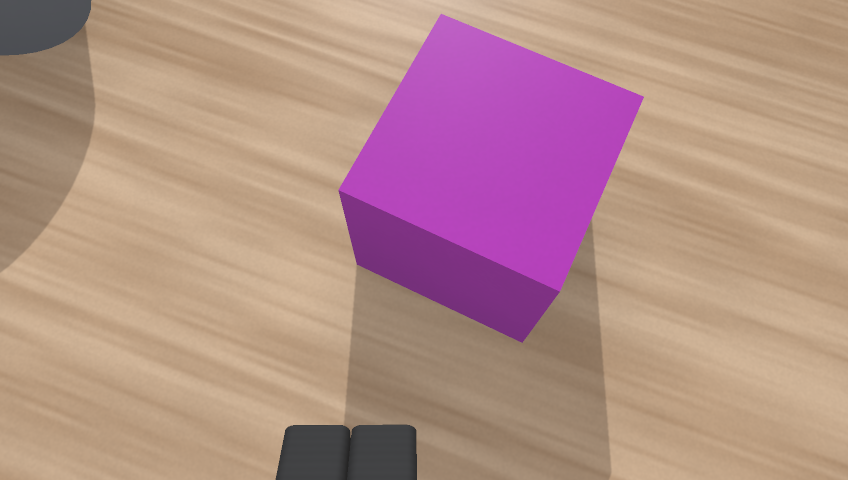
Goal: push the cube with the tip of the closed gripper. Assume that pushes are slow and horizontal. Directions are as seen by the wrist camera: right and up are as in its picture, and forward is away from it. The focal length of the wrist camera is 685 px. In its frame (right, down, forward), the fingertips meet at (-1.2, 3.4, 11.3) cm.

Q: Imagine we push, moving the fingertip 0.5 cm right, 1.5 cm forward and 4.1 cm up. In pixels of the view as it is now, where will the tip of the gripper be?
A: (387, 201)

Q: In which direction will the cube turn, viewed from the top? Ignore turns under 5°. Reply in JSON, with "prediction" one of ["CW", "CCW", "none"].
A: {"prediction": "CW"}
